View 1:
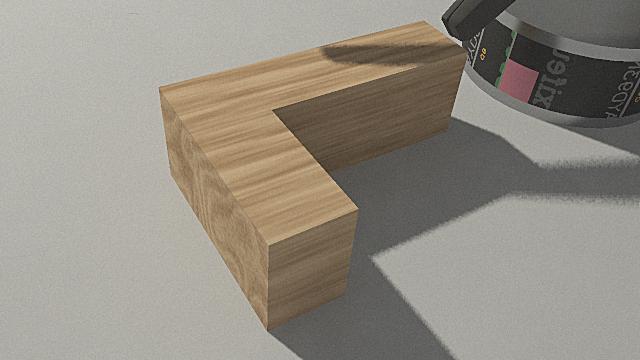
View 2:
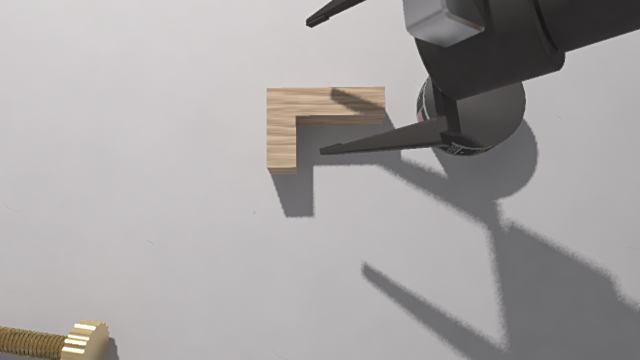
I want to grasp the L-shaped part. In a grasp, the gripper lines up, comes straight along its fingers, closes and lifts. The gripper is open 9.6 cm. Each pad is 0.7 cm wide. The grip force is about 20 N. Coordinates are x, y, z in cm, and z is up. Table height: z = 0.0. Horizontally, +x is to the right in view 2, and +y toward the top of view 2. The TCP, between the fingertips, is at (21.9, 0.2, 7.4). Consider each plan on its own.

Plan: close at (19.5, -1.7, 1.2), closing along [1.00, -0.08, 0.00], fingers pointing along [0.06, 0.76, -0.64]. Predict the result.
It's held firmly, and lifts cleanly.

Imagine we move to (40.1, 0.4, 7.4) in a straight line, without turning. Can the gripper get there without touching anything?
Yes

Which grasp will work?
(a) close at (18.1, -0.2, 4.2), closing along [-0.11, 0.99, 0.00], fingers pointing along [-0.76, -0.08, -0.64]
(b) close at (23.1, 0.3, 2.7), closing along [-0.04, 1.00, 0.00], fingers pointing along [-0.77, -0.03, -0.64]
(b)
